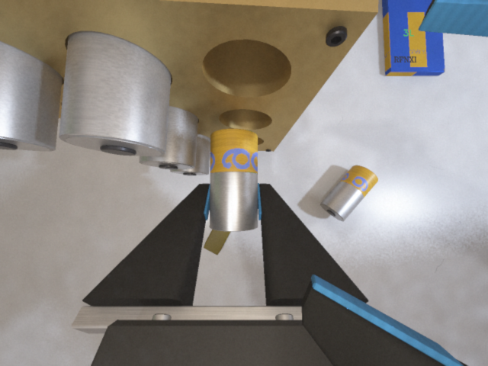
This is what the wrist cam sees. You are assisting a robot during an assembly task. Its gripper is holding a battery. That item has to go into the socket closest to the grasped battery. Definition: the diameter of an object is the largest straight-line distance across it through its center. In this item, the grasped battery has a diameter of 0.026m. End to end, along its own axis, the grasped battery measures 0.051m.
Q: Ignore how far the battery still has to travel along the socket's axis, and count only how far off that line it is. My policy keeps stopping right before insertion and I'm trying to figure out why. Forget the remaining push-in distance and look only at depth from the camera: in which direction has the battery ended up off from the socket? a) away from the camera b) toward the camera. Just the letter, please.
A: a
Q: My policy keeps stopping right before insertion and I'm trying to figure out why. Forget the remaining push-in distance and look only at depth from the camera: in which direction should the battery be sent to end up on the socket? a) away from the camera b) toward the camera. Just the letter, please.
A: b
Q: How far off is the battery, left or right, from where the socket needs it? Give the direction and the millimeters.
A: 5.5 mm left
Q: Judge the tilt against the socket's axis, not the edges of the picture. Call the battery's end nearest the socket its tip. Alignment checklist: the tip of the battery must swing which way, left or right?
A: right
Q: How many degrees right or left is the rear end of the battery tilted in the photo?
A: 3° right.
